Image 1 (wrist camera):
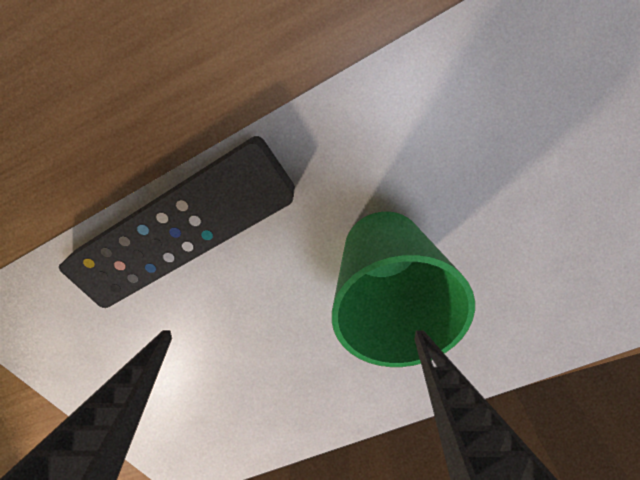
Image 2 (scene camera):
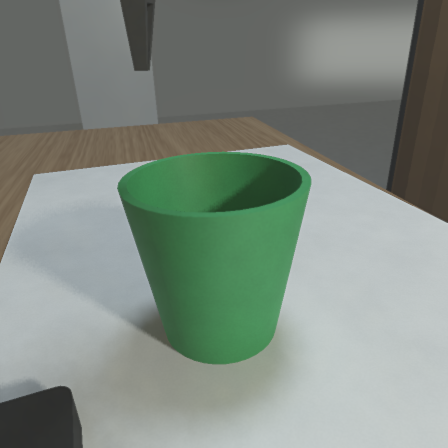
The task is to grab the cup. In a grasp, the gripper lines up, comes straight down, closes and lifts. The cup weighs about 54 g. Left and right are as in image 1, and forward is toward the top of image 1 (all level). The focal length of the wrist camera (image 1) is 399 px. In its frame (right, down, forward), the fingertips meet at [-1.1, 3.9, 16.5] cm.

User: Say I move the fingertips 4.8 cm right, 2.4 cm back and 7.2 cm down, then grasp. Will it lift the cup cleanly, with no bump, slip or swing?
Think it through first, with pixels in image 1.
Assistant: Open fingertips: [297, 280] and [464, 280]
Their height above the table: 4.3 cm
Way in: clear.
The fingers overlap it by 3.2 cm from their tips.
Width at the pads: 7.5 cm
Once gripped, the pads press on it head-on.
Weight: about 54 g
Center of mass: [390, 274], 0.5 cm horizontally from the middle of where it's gripped
The pads can hold that.
Answer: Yes
